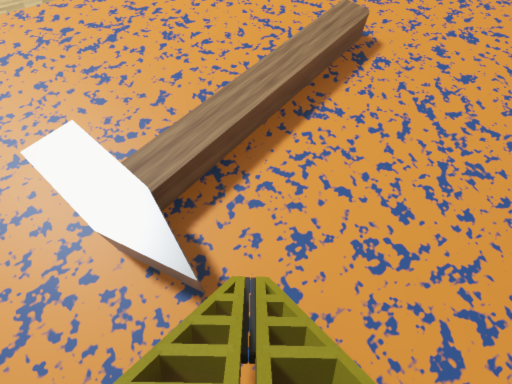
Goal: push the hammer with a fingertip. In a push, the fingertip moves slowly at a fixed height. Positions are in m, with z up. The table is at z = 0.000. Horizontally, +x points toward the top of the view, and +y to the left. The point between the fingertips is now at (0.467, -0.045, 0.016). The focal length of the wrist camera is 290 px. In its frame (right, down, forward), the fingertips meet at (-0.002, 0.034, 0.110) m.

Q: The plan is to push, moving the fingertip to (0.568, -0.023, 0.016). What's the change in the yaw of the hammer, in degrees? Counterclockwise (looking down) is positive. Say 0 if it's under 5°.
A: 44
